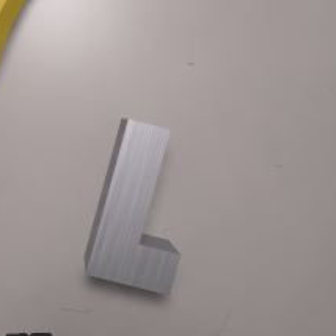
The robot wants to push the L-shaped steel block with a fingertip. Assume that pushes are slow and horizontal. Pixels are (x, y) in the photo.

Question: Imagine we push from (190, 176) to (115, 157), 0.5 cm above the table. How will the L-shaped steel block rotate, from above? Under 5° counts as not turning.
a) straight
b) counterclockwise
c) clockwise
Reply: b
